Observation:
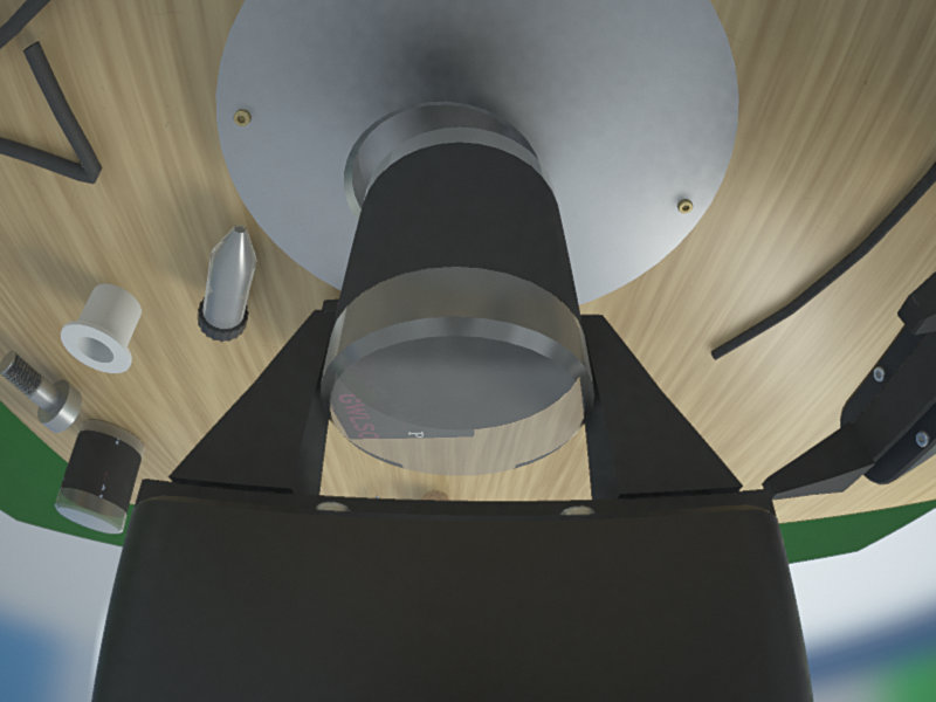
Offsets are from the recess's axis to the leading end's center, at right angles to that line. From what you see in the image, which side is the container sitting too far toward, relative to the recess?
The right
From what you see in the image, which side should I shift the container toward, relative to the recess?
The left
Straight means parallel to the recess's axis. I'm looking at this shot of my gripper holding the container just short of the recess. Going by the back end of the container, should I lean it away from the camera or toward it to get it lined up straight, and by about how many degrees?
Away from the camera, 3°
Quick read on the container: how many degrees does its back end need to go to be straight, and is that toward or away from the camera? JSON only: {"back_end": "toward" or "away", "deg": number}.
{"back_end": "away", "deg": 3}
